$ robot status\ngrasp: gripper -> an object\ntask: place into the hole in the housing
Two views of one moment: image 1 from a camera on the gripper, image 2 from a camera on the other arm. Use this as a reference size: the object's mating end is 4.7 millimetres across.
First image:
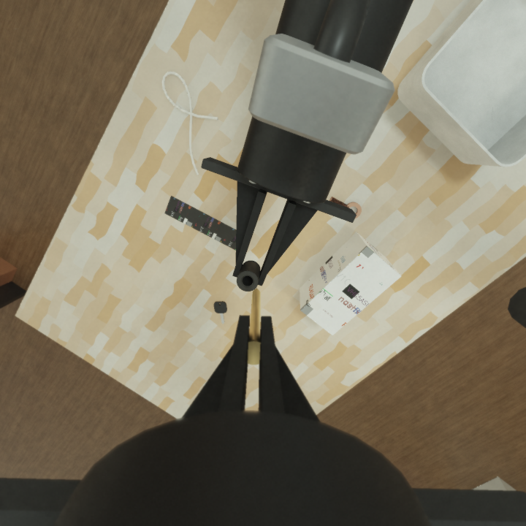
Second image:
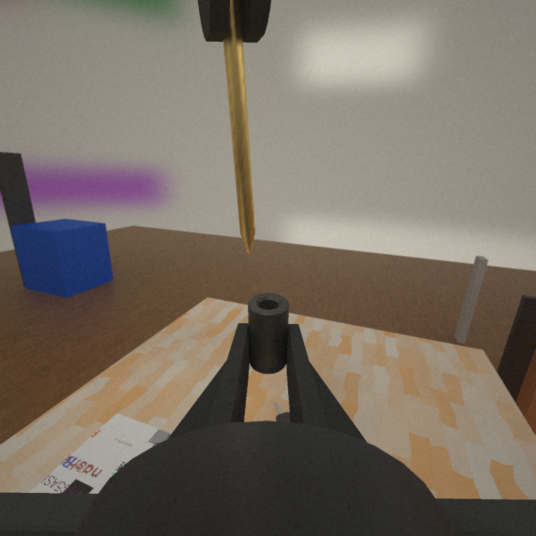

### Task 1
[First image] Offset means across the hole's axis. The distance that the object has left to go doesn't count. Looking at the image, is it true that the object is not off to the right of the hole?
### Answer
No
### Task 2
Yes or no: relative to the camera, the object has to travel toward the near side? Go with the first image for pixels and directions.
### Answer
No
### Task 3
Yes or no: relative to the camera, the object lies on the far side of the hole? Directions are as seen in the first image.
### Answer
No
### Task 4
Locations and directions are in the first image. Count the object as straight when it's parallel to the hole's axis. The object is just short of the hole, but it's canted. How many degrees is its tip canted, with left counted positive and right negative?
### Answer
+3°
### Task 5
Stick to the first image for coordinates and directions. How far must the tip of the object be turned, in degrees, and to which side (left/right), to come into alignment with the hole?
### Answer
3 degrees, right
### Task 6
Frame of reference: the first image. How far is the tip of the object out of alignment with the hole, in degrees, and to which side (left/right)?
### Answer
3 degrees, left
